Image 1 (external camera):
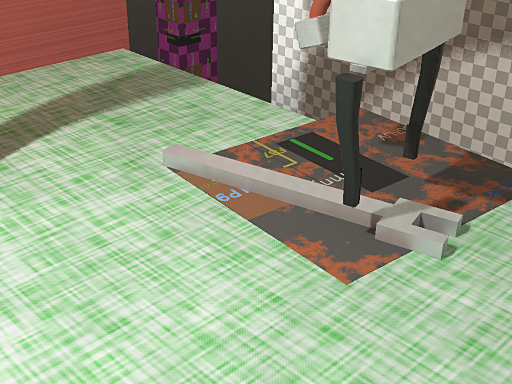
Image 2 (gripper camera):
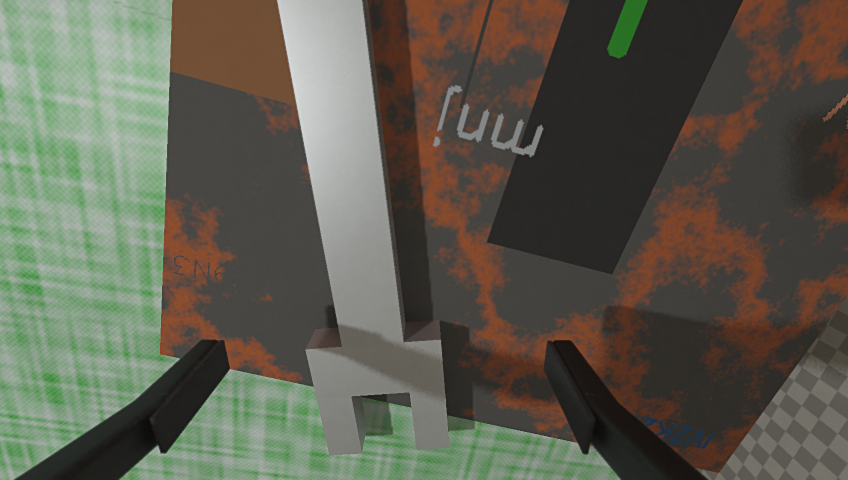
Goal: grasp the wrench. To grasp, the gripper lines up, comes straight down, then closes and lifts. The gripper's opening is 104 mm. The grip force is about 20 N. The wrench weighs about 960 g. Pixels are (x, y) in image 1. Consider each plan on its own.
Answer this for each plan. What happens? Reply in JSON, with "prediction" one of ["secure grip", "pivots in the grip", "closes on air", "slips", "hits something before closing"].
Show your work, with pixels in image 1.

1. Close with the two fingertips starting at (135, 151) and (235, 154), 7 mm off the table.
Way in: clear.
The fingers overlap it by 7 mm from their tips.
They meet a corner or a slope.
That's too steep for friction to hold.
Answer: {"prediction": "slips"}

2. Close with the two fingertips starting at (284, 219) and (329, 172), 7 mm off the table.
Way in: clear.
The fingers overlap it by 8 mm from their tips.
Width at the pads: 25 mm
Once gripped, the pads press on it head-on.
Weight: about 960 g
Center of mass: (308, 194), 0 mm horizontally from the middle of where it's gripped
The pads can hold that.
Answer: {"prediction": "secure grip"}

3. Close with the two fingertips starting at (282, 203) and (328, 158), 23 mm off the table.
Way in: clear.
Between the pads: nothing. They close 8 mm short of it.
Answer: {"prediction": "closes on air"}
